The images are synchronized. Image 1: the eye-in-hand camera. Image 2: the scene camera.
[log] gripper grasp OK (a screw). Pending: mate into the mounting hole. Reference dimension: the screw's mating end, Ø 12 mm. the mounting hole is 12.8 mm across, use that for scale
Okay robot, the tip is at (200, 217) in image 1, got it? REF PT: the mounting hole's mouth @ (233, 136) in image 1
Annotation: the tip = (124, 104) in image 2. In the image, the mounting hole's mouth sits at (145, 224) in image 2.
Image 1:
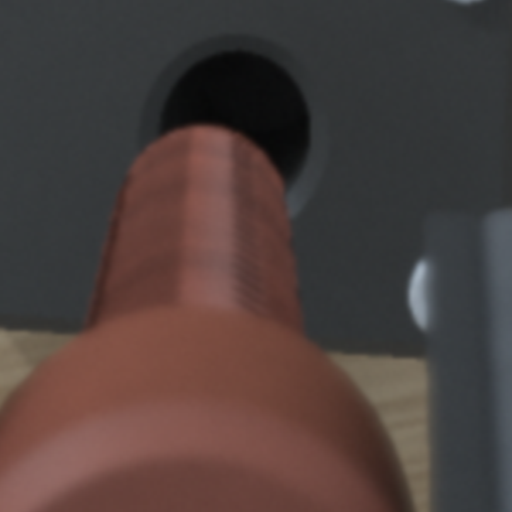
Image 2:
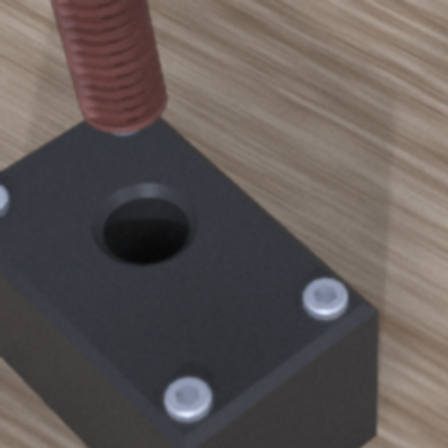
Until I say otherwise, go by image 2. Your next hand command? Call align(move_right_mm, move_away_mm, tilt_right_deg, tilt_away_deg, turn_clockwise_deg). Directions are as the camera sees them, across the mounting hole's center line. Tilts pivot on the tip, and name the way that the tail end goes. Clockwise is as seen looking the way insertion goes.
align(-0.3, 0.0, 2, -4, 0)
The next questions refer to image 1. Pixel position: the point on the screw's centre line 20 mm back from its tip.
(194, 308)
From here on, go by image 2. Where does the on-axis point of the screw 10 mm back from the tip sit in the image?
(110, 47)
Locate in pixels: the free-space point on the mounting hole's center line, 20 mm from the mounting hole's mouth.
(127, 134)
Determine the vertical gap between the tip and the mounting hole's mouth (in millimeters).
26.0 mm
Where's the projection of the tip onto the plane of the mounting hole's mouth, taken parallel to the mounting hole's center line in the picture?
(147, 223)
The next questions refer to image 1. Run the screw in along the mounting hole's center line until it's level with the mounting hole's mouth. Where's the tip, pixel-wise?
(231, 139)
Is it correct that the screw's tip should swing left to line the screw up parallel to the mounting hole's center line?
no
